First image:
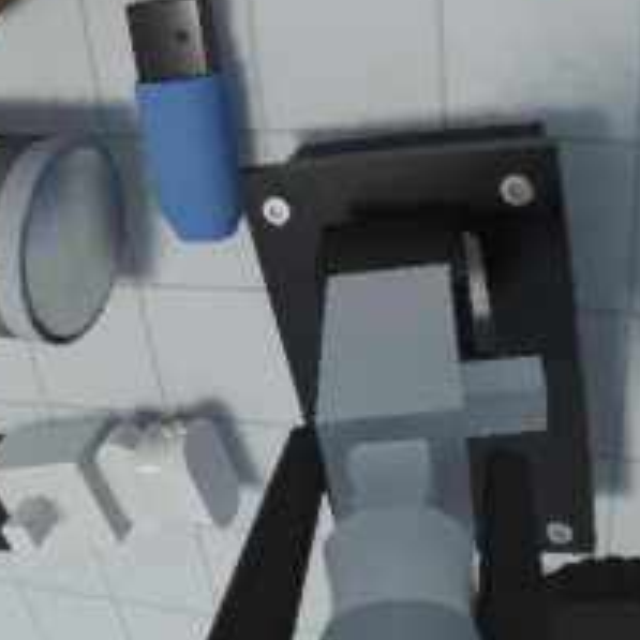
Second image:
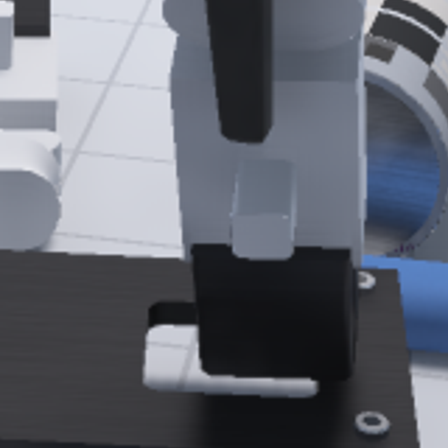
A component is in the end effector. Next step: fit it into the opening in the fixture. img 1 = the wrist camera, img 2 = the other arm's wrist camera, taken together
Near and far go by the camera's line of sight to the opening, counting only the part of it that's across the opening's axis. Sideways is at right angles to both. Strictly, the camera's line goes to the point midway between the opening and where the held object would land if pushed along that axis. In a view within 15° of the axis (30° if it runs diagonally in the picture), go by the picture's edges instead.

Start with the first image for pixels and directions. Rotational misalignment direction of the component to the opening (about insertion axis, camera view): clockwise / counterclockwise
clockwise

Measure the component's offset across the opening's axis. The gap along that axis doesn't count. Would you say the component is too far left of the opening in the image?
Yes

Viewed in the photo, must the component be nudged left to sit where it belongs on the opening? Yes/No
No

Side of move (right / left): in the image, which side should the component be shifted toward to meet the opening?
Right

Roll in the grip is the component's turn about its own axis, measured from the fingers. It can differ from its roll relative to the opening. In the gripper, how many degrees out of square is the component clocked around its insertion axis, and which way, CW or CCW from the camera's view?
12° CCW

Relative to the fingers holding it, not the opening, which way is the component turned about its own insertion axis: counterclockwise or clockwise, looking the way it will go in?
Counterclockwise

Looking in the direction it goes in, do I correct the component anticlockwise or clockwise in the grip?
clockwise

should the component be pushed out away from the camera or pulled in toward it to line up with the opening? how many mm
pushed out away from the camera, 5 mm

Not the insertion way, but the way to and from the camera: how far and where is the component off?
5 mm too close to the camera

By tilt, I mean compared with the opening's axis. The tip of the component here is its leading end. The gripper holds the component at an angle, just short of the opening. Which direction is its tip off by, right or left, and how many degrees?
Left, 14 degrees

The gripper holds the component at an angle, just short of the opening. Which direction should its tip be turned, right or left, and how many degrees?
Right, 14 degrees

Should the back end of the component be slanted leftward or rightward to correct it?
It should be slanted leftward.
